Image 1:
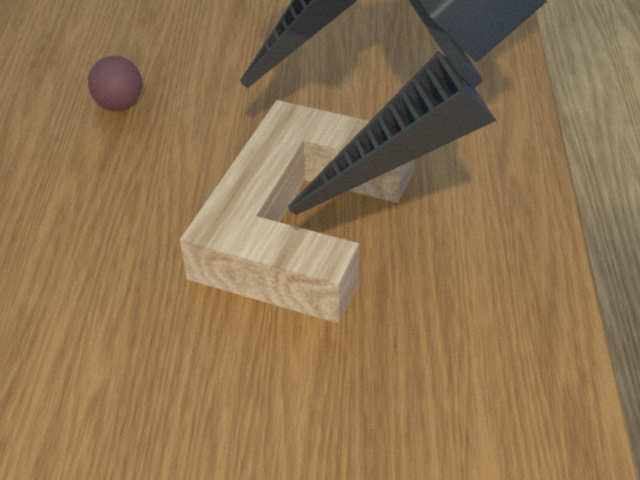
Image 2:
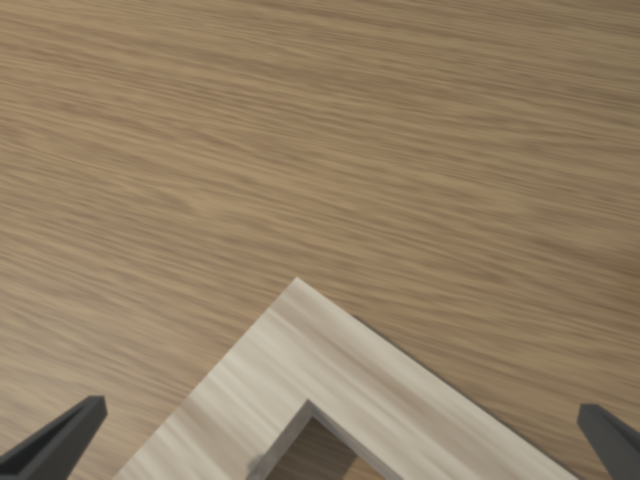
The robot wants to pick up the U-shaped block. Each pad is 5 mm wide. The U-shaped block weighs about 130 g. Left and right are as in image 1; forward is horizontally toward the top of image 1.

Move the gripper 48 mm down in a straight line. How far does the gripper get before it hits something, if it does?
About 39 mm
